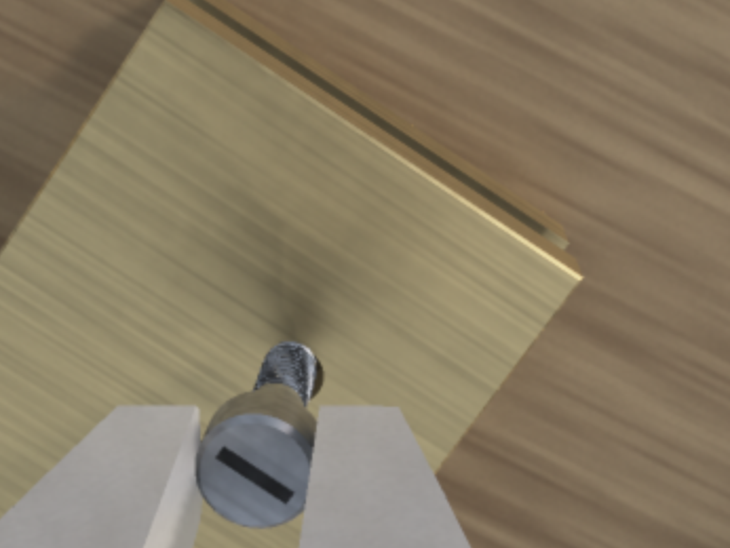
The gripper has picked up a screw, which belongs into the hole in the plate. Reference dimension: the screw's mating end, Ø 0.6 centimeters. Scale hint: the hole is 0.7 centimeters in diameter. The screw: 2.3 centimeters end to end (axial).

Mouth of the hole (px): (293, 375)
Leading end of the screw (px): (290, 365)
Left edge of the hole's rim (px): (262, 369)
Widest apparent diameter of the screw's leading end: 53 px
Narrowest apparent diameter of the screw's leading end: 49 px
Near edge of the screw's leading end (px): (295, 341)
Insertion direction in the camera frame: [0.01, -0.18, 0.98]
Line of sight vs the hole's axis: 26°
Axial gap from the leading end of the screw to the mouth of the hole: 4.8 mm
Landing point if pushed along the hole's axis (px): (294, 347)
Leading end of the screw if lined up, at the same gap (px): (289, 395)
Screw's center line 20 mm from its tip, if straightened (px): (271, 458)
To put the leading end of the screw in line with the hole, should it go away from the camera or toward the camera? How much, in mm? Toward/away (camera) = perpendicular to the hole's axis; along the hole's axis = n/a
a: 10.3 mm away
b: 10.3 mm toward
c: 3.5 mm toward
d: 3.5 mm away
d
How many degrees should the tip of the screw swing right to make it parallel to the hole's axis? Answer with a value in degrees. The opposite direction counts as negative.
-3
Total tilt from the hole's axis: 3°
